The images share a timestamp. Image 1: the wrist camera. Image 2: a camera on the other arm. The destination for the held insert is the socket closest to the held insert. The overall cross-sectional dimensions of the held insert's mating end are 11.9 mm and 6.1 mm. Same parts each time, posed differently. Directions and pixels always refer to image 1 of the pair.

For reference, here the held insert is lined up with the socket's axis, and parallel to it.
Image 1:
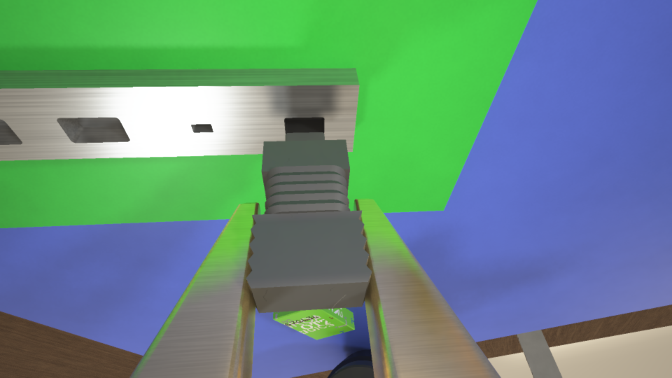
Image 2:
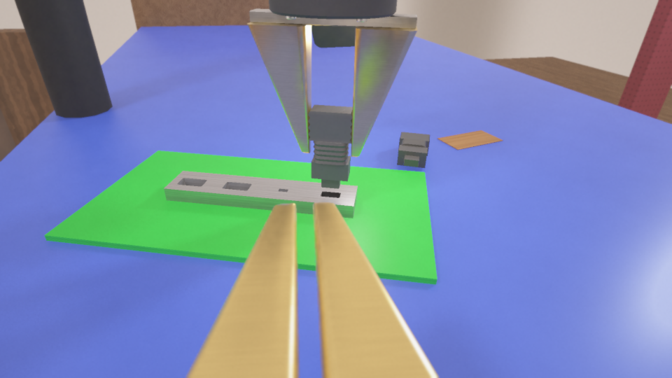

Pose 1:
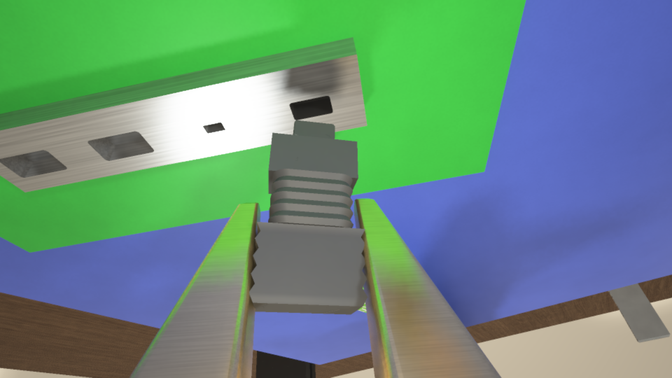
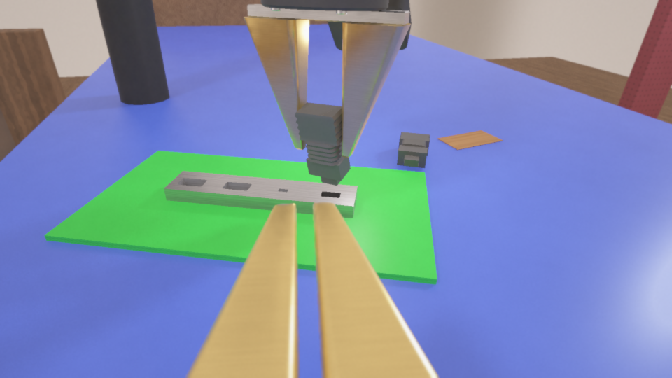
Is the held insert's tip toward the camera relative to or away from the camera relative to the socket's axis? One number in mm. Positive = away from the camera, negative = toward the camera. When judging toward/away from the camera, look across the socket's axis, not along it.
0

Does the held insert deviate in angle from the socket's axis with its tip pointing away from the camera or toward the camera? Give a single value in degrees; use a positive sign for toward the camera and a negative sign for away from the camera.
11.0

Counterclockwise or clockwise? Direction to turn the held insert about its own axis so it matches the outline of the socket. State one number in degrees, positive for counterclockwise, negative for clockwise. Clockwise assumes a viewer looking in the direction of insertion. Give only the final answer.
19.4

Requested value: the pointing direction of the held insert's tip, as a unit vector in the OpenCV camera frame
[0.01, -0.89, 0.45]

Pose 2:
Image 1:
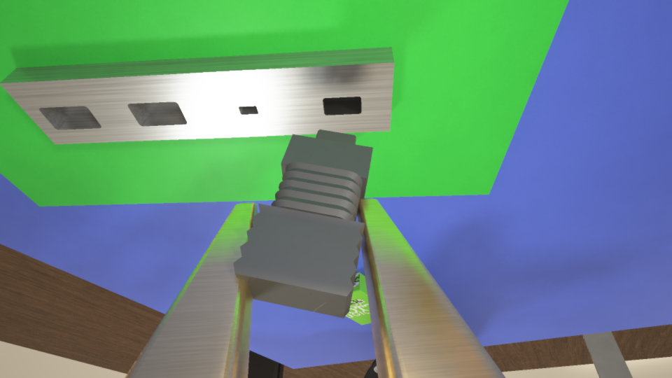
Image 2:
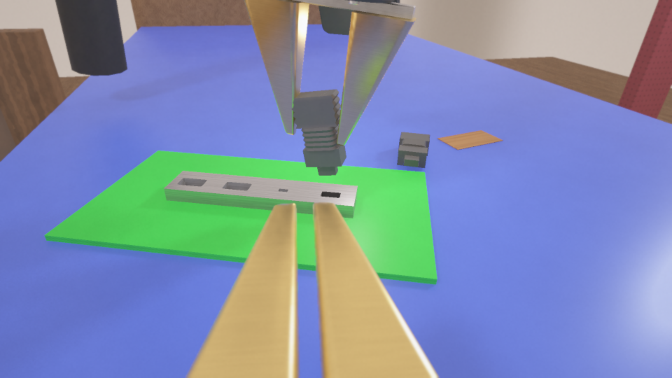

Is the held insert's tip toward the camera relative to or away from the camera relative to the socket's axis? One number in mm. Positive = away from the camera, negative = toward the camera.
1

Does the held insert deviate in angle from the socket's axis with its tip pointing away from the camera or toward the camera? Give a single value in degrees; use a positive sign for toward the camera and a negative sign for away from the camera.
0.9

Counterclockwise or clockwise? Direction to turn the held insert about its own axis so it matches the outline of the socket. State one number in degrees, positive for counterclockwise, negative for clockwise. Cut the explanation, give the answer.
6.3

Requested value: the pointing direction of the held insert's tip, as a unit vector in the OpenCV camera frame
[0.19, -0.76, 0.62]
